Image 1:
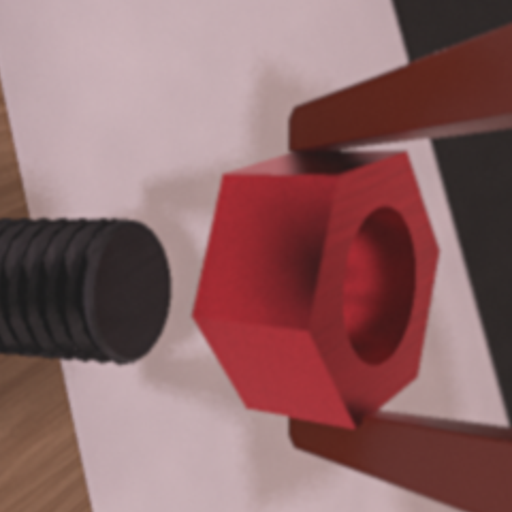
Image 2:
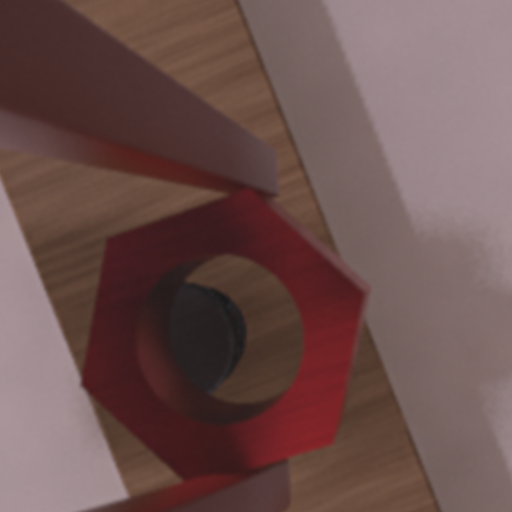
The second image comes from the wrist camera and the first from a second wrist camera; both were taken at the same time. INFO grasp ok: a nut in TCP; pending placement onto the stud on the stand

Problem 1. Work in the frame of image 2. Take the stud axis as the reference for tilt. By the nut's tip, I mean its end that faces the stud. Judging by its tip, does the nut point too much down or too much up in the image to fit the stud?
up

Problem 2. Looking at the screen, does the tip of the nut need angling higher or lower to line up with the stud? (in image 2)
Lower

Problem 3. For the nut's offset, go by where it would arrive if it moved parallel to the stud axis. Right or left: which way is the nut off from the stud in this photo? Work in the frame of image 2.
It's off to the right.

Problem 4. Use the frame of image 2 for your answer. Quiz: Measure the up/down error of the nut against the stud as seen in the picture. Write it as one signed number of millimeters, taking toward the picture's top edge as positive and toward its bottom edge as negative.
+2.9 mm

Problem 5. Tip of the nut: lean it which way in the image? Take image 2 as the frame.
Left

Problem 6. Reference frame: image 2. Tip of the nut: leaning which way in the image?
Right
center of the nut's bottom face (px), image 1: (271, 276)
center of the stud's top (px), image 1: (135, 291)
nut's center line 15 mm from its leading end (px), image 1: (368, 284)
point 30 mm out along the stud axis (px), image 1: (344, 300)
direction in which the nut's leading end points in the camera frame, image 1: [-0.84, -0.08, 0.54]
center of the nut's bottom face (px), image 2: (242, 328)
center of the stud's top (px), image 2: (170, 345)
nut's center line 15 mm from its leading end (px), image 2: (222, 338)
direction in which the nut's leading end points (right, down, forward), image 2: [0.15, -0.08, 0.99]
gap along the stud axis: 1.45 cm
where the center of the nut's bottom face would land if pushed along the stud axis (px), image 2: (246, 325)
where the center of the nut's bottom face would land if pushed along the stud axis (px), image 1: (182, 273)
